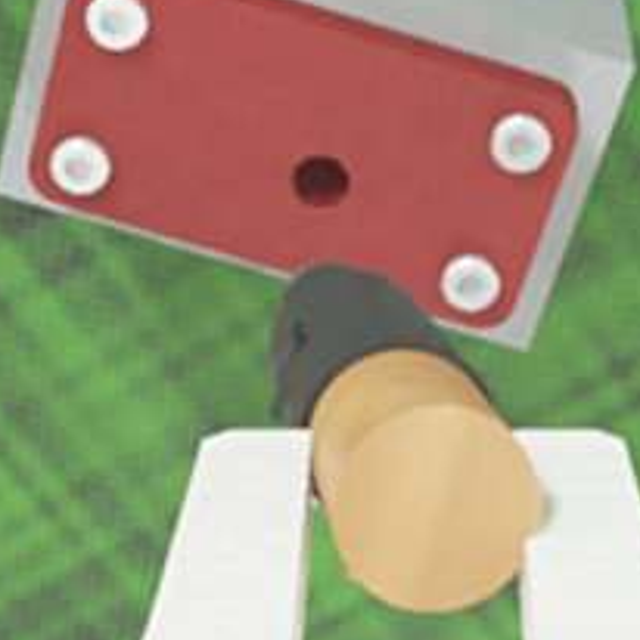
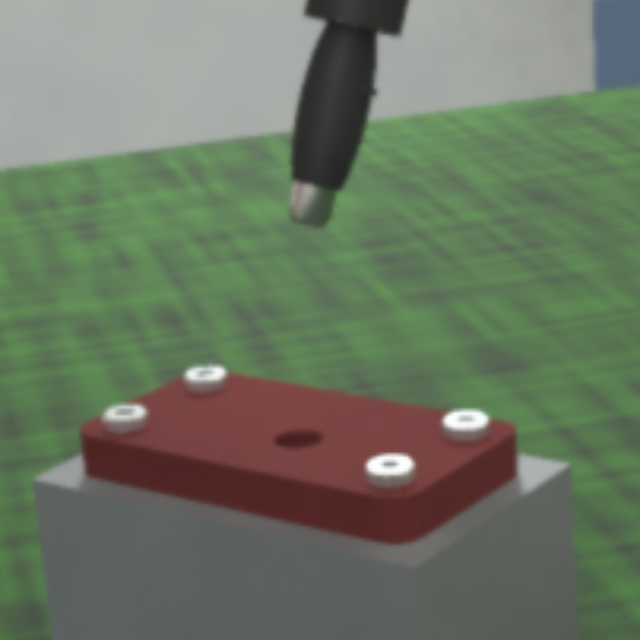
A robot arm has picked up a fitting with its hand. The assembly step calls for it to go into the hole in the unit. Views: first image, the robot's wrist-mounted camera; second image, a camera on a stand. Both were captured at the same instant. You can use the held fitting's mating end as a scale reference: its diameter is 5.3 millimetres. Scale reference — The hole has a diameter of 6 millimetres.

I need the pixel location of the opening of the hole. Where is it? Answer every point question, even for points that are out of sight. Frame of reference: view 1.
(320, 183)

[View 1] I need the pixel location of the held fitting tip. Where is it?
(317, 289)

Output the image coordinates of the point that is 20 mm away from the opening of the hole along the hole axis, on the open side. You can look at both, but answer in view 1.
(296, 267)

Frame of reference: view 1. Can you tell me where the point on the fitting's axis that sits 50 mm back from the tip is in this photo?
(401, 443)

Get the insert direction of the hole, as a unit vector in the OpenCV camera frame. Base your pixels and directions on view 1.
[0.06, -0.37, 0.93]

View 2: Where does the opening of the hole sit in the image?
(298, 438)

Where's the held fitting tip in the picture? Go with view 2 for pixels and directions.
(307, 224)

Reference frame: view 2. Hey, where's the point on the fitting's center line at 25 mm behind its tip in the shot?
(352, 23)

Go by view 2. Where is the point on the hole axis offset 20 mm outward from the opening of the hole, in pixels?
(285, 288)

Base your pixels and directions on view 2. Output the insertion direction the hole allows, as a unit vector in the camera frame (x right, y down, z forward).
[0.08, 0.94, 0.32]

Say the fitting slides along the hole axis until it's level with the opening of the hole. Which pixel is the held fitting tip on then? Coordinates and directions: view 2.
(324, 435)

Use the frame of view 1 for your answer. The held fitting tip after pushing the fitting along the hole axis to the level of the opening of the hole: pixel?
(347, 168)

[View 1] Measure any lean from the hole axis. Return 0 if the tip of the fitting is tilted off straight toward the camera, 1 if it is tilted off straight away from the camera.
1

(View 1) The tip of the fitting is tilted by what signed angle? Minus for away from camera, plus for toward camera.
-19°

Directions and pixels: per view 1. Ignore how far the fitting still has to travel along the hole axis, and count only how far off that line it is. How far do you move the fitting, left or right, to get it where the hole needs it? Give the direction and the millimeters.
2.3 mm left

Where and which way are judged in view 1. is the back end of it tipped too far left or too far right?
right

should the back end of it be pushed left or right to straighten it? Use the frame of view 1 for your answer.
left

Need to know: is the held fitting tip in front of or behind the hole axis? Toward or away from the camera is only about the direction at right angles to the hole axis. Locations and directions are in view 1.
In front
